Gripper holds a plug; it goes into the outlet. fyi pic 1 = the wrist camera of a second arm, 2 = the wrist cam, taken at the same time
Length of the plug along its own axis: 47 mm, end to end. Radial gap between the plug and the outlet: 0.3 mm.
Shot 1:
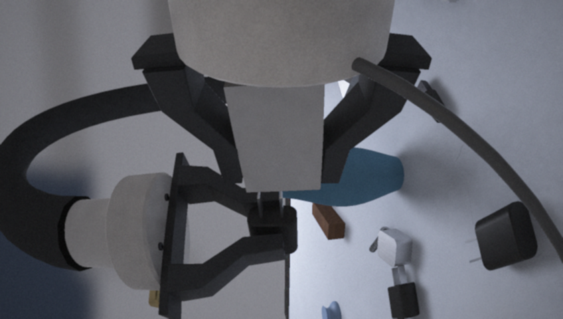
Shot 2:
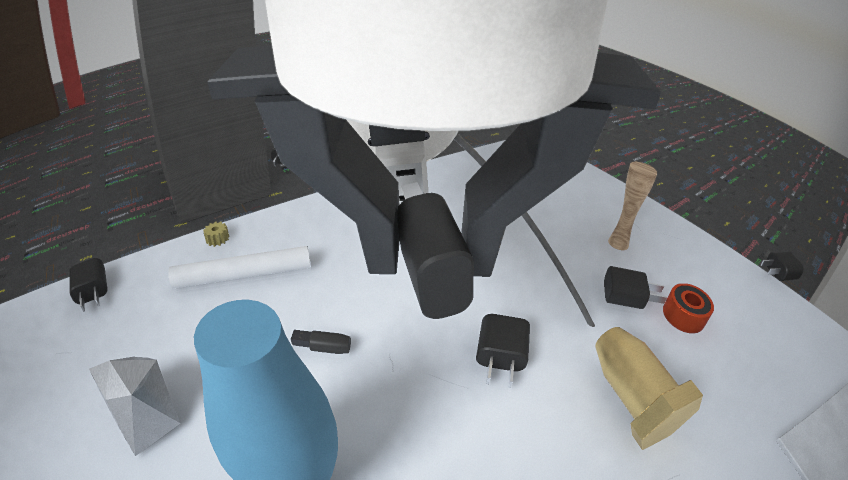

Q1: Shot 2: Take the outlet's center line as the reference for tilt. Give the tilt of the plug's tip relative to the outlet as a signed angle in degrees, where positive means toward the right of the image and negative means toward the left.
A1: -9°
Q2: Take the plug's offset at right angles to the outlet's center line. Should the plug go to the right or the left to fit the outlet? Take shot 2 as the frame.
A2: It should go to the left.
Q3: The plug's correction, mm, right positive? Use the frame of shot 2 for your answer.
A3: -0.8 mm
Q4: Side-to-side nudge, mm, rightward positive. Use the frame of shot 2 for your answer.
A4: -0.8 mm
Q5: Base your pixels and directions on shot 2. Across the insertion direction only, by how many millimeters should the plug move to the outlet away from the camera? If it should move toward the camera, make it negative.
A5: +1.5 mm
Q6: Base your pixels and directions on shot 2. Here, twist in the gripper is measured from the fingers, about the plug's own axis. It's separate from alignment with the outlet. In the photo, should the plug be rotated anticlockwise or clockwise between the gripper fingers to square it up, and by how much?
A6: It should be rotated 5° clockwise between the fingers.
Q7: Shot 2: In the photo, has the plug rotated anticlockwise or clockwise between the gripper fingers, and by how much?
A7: It has rotated 5° anticlockwise between the fingers.
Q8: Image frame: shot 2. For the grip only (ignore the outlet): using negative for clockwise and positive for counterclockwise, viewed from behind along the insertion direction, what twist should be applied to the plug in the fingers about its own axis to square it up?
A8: -5°
